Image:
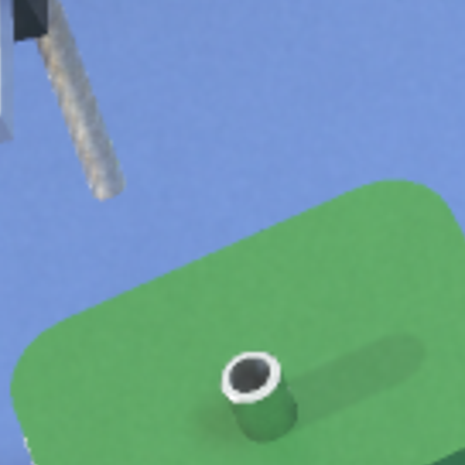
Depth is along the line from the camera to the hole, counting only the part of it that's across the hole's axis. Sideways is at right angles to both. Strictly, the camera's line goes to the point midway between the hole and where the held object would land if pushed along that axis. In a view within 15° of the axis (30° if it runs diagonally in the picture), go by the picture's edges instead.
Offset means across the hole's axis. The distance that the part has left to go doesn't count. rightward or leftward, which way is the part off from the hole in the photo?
leftward
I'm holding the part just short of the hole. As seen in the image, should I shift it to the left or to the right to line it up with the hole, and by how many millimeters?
To the right, 6.7 mm
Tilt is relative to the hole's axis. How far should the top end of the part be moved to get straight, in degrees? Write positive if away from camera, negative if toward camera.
-13°
